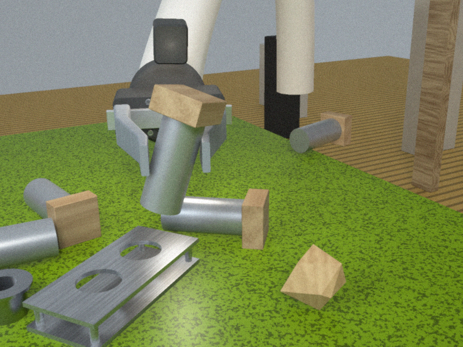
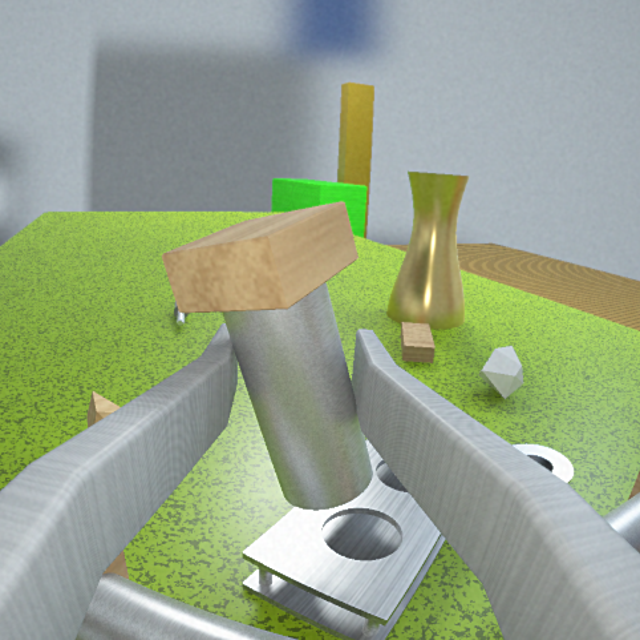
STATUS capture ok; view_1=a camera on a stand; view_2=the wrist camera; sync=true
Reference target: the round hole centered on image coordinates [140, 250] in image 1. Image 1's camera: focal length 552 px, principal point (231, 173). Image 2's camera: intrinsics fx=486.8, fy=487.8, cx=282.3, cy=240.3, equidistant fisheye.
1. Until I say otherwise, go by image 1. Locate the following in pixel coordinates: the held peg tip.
(160, 206)
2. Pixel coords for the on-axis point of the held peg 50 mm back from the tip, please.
(180, 135)
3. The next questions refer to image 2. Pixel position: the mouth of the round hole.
(362, 532)
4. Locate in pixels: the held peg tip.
(327, 479)
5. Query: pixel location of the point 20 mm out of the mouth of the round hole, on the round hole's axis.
(369, 488)
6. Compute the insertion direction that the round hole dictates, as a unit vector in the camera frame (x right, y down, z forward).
[-0.05, 0.99, 0.15]
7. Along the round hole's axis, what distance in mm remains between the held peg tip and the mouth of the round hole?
28.1 mm
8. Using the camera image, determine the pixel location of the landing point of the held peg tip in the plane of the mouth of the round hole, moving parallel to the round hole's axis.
(319, 544)
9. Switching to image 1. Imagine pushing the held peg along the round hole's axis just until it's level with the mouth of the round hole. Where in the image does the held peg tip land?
(162, 244)
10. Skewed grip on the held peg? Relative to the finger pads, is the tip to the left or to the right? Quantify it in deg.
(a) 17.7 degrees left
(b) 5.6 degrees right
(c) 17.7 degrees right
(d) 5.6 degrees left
a
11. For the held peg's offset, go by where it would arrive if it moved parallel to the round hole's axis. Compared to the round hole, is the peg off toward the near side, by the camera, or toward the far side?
Toward the far side, 5.6 mm.
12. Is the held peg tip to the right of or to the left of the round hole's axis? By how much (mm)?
Right, 15.1 mm
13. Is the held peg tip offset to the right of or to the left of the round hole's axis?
Right
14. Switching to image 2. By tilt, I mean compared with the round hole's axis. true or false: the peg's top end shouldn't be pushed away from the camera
false
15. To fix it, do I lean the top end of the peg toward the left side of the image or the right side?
Right side
